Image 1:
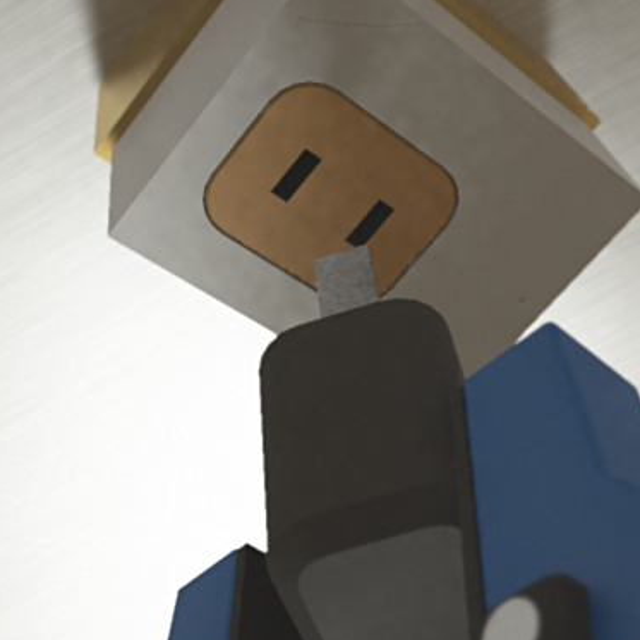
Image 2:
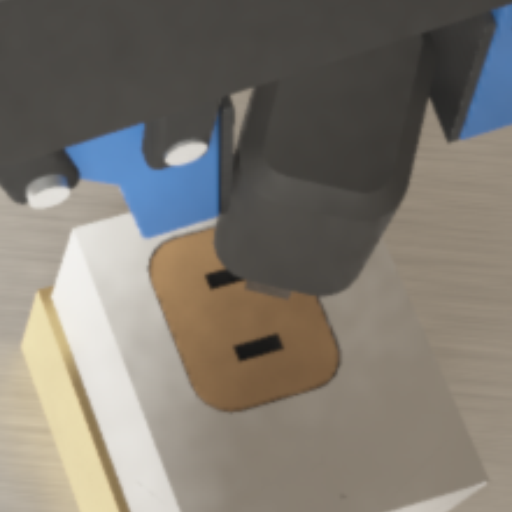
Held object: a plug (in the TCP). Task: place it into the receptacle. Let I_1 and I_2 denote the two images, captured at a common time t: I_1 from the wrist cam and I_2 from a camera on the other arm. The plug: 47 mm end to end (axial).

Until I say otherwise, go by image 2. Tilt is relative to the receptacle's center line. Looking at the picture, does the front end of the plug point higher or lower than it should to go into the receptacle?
higher
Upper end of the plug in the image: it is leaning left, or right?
left
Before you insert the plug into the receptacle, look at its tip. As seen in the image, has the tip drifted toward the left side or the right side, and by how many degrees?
The right side, 6 degrees
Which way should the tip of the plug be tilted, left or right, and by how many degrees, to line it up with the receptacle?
Left, 6 degrees
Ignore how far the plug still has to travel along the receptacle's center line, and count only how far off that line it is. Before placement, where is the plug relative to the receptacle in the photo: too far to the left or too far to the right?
It's too far to the left.
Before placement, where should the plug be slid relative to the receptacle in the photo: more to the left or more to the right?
It should be slid more to the right.
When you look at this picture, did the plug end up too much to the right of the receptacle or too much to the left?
left
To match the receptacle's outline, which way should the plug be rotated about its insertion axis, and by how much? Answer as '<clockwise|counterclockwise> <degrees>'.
counterclockwise 34
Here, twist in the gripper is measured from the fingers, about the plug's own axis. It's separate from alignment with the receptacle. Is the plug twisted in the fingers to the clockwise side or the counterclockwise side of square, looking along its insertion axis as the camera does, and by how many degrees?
the clockwise side, 31 degrees
